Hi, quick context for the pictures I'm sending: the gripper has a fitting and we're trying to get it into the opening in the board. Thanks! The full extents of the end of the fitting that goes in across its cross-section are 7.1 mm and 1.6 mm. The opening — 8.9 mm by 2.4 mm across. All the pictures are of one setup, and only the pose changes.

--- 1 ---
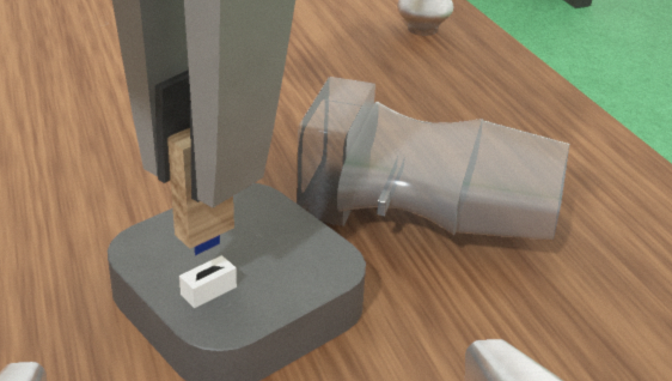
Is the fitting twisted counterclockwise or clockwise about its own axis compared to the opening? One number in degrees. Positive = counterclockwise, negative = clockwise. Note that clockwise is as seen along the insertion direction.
0
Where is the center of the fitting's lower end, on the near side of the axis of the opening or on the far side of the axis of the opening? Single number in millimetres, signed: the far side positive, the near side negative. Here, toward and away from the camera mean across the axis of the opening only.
0
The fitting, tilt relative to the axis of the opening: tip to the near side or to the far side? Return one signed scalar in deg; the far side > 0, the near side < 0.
0
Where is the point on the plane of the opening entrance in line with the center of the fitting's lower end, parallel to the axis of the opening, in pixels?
[206, 272]
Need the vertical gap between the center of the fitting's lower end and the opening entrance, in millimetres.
7

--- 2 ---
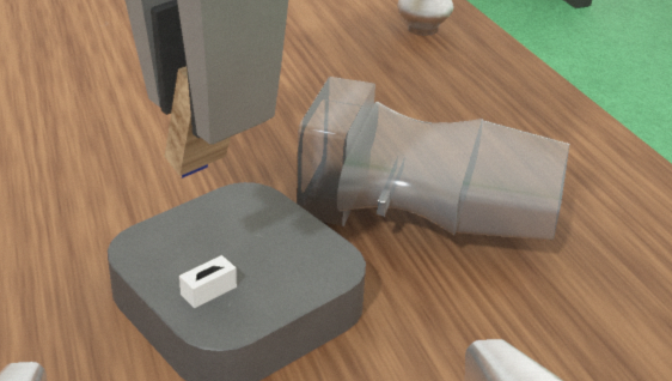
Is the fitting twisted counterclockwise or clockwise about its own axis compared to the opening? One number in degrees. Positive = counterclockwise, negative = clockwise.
0
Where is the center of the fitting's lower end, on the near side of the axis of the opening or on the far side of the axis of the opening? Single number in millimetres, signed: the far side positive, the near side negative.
4
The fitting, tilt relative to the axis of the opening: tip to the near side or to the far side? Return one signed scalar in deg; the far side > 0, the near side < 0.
16
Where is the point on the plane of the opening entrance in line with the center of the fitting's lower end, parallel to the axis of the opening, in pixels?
[197, 261]
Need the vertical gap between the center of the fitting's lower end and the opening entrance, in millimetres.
26

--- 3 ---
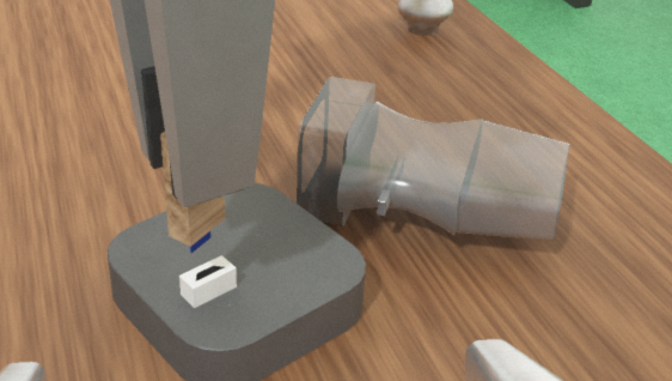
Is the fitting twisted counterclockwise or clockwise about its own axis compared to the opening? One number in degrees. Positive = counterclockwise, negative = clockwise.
16
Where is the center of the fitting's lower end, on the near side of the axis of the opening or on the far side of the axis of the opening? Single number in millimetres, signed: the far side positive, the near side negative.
-4
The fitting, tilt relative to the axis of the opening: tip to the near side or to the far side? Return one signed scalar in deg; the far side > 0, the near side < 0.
0
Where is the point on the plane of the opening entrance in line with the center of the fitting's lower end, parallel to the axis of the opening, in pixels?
[200, 282]
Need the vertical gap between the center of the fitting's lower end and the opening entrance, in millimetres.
11

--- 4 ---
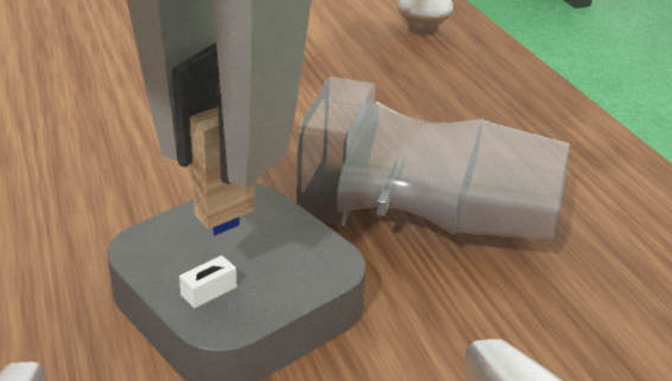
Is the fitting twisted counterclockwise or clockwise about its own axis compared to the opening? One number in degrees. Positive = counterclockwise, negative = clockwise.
-4
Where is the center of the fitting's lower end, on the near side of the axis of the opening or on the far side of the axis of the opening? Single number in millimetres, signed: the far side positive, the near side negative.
2
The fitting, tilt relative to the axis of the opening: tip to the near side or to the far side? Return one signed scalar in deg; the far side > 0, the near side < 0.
2
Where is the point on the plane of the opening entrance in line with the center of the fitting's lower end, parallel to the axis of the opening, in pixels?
[226, 265]
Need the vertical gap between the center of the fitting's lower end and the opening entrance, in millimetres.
11

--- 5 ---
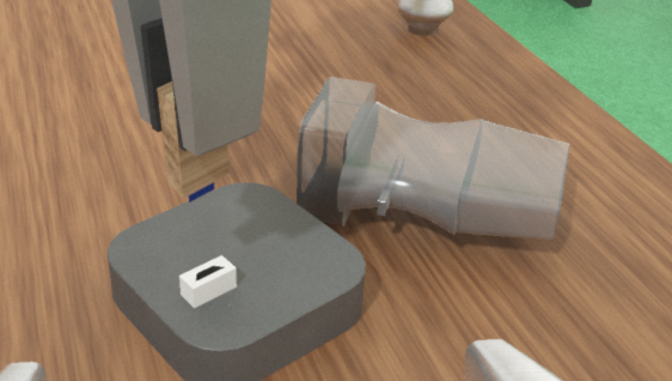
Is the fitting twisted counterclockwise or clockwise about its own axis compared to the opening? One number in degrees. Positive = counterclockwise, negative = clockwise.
0
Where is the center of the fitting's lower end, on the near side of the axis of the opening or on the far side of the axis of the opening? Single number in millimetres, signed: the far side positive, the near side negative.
2
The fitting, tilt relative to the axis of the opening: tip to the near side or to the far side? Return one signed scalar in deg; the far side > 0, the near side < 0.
9
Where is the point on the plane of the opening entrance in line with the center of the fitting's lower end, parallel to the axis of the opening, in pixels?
[204, 266]
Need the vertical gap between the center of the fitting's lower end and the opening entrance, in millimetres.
21

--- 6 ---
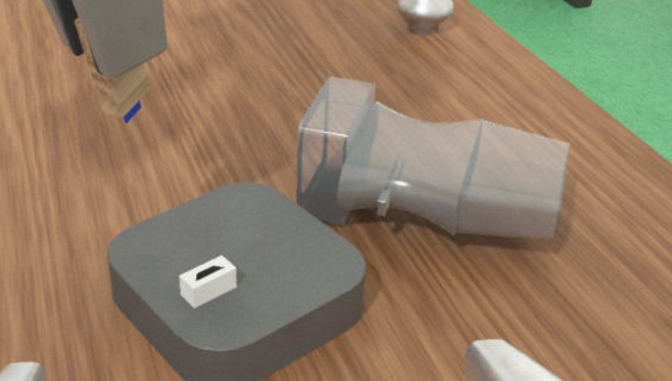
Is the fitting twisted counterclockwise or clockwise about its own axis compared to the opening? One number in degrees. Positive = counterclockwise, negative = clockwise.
24
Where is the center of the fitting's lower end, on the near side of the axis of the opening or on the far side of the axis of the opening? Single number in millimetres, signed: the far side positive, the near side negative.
31
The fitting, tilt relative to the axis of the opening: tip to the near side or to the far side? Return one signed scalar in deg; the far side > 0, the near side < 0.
7
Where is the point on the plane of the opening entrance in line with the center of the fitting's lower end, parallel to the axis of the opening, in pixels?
[139, 199]
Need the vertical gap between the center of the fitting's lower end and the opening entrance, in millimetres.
26

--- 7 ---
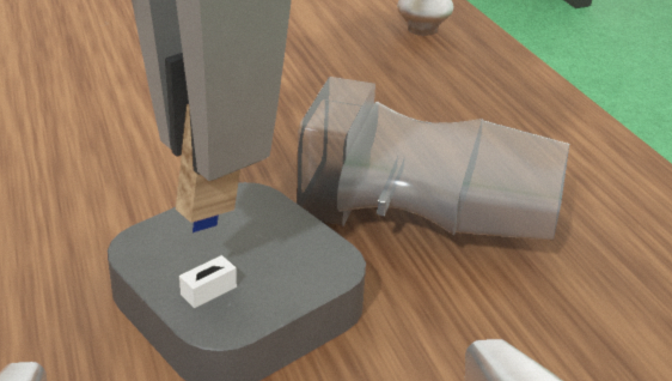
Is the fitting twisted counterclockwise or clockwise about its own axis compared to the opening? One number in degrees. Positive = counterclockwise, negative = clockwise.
1
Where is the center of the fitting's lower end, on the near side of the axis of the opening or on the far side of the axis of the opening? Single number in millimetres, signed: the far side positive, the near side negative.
2
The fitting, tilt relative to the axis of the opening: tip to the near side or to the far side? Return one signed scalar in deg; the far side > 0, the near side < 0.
-5
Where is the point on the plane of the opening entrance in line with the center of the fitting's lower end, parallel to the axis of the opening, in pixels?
[204, 266]
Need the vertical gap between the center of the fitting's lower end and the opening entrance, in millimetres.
11

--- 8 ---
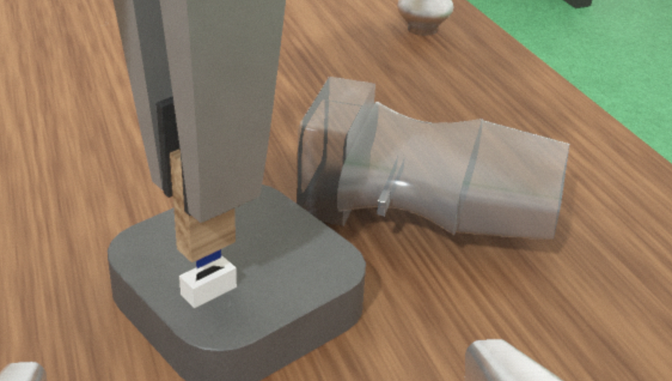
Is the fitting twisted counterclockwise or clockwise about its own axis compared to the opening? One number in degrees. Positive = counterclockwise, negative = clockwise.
0
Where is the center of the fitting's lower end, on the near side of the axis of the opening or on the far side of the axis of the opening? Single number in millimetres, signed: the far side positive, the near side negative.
0
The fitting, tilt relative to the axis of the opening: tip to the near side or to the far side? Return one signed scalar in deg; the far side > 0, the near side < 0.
0
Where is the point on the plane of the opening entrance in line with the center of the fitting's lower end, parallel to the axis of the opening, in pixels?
[207, 271]
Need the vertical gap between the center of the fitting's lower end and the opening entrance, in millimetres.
3
